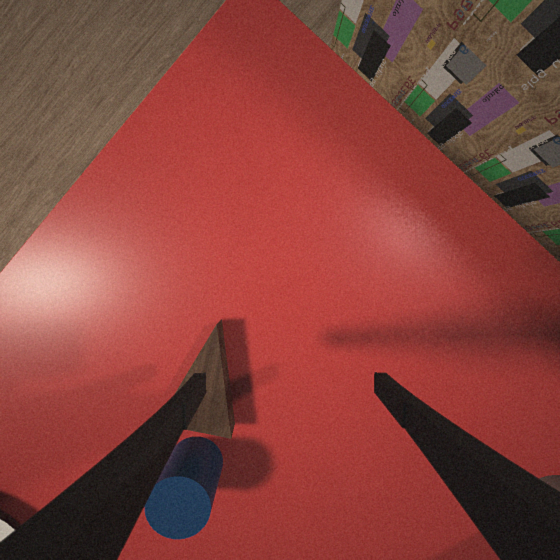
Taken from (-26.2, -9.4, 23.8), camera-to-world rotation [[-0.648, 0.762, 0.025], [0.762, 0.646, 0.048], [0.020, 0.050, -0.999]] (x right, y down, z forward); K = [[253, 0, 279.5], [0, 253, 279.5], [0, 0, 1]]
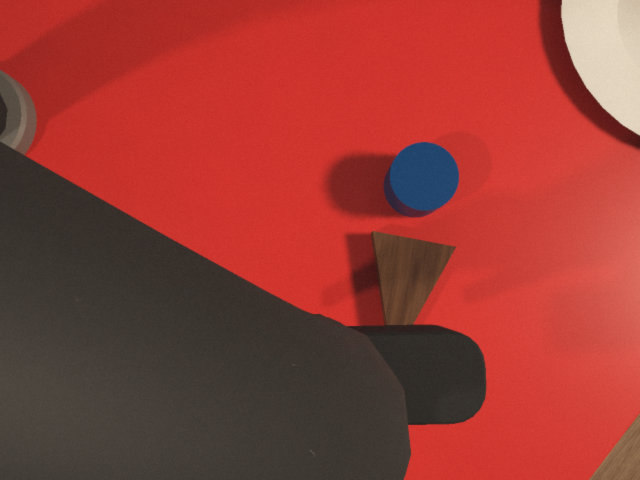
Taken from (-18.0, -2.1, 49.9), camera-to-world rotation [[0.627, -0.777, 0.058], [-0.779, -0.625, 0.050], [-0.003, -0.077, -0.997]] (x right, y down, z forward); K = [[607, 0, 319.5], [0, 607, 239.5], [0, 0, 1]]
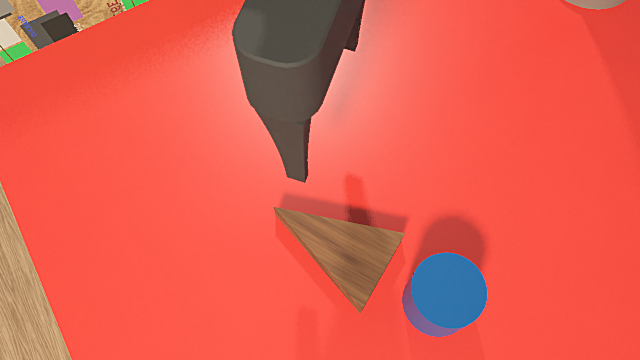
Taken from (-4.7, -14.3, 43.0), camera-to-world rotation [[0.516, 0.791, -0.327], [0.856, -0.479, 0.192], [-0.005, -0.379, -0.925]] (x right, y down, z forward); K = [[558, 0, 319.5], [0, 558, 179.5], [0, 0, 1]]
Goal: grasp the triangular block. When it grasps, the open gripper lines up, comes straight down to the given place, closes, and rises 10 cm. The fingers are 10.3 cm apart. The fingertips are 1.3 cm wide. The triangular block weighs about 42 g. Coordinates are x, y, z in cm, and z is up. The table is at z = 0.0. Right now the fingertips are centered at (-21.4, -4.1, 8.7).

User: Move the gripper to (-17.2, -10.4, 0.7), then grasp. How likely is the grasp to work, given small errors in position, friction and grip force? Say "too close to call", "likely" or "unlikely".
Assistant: likely

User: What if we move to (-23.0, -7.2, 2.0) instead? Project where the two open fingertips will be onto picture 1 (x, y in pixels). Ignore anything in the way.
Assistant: (211, 311) and (329, 311)

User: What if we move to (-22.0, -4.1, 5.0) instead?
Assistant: (224, 353) and (359, 353)

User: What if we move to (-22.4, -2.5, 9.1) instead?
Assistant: (234, 390) and (406, 389)

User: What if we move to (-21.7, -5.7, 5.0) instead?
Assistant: (205, 344) and (341, 343)

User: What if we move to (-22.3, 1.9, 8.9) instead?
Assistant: (290, 434) and (456, 433)

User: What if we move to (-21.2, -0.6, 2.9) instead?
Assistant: (255, 378) and (376, 377)

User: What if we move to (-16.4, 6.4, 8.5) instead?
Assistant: (284, 542) and (442, 539)

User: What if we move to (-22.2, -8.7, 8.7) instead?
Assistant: (155, 324) and (326, 324)
